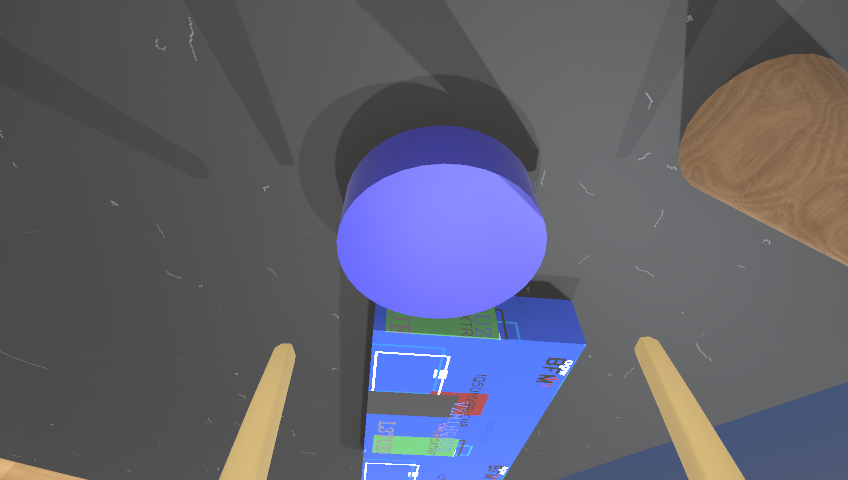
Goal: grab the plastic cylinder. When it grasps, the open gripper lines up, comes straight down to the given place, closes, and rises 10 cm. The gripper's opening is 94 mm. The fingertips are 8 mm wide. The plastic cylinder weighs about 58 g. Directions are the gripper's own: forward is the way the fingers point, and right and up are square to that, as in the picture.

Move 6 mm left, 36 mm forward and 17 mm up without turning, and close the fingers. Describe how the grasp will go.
It's held firmly, and lifts cleanly.

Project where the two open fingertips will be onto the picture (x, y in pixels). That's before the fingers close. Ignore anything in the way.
[287, 220] and [591, 214]

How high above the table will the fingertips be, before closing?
12 mm

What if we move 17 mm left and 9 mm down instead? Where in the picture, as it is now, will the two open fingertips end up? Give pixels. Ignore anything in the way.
[240, 369] and [566, 363]

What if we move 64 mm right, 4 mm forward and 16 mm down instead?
[518, 364] and [827, 358]
